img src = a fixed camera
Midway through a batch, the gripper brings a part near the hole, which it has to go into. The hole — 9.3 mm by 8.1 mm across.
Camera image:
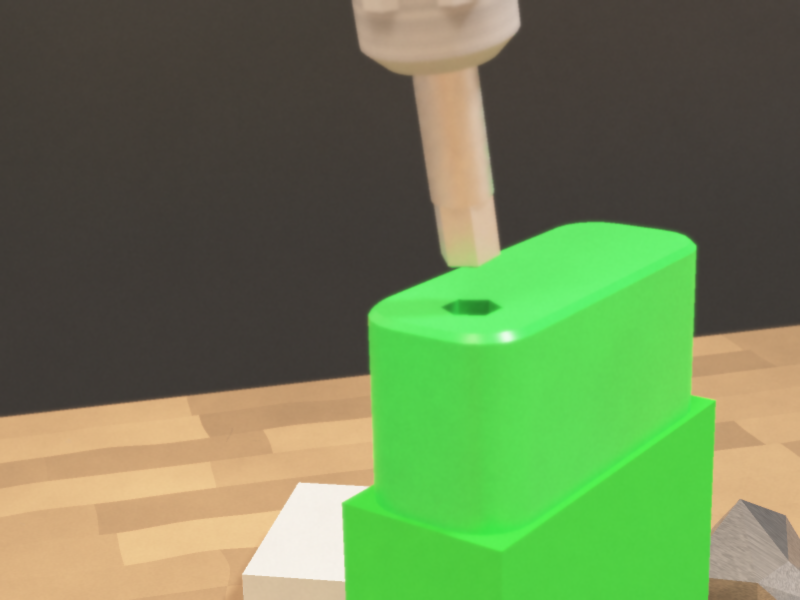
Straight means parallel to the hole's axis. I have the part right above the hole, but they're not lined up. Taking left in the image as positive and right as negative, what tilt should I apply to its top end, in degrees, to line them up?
-7°

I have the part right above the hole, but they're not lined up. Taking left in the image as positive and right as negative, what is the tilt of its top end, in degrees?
7°

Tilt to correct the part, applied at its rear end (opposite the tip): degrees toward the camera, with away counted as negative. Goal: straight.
-11°

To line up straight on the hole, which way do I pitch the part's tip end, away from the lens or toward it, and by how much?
Toward the lens, 11°

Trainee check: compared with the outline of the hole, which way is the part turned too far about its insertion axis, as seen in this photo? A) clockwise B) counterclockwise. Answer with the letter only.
A

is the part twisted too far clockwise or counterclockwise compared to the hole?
clockwise

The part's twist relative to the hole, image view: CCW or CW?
CW
